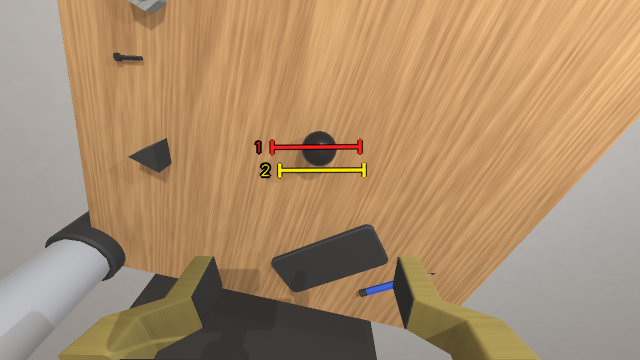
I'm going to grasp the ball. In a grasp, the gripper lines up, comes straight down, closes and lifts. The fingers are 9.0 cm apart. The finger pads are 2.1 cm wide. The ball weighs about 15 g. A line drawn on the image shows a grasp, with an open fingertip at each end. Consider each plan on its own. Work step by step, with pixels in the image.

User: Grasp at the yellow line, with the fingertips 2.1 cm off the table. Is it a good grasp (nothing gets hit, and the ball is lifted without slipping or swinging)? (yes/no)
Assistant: Open fingertips: (279, 170) and (364, 169)
Way in: clear.
The fingers overlap it by 1.0 cm from their tips.
They only catch its edge, so the first finger pushes it aside.
Answer: no

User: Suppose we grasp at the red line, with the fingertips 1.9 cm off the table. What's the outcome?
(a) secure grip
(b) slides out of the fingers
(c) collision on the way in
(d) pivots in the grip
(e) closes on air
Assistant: Open fingertips: (272, 147) and (360, 146)
Way in: clear.
The fingers overlap it by 1.7 cm from their tips.
Width at the pads: 3.5 cm
Once gripped, the pads press on it about 10° from head-on.
Weight: about 15 g
Center of mass: (319, 148), 0.3 cm horizontally from the middle of where it's gripped
The pads can hold that.
Answer: a
